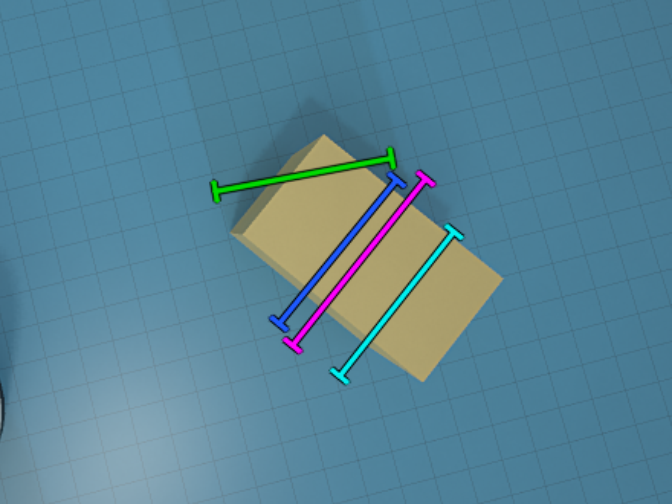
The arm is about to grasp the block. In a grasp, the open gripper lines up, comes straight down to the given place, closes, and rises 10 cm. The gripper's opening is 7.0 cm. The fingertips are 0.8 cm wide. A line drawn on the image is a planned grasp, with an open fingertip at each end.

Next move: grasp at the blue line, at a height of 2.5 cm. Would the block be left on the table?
No.
